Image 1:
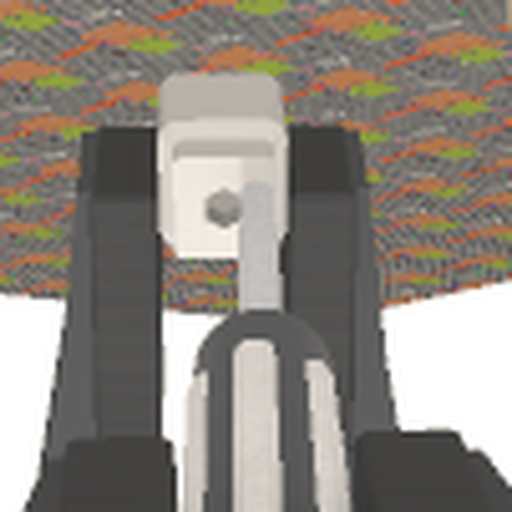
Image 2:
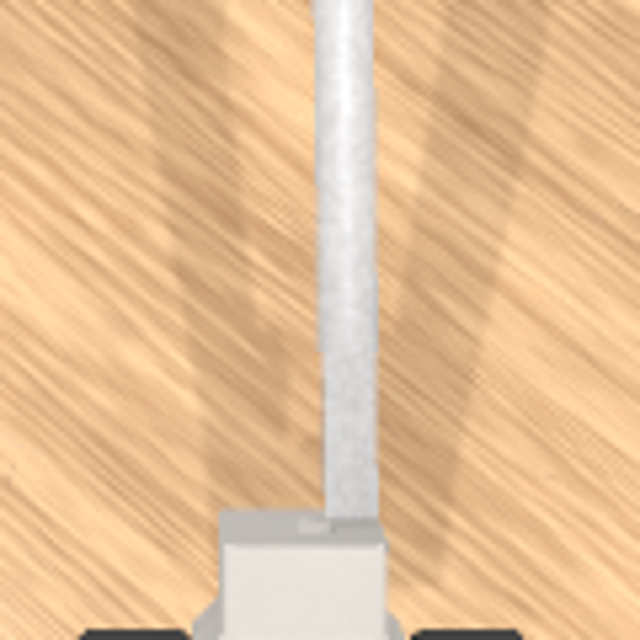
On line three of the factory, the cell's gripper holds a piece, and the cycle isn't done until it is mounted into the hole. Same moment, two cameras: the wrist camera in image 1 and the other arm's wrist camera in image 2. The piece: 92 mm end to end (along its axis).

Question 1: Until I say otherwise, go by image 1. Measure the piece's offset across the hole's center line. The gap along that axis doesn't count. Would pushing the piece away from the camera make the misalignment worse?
No
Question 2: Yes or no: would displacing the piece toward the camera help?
No
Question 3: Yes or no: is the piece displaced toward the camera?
Yes
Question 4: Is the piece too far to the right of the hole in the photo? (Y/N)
Y
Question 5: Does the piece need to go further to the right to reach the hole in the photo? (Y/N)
N
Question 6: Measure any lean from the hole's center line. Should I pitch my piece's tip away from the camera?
No.
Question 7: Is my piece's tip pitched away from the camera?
Yes.
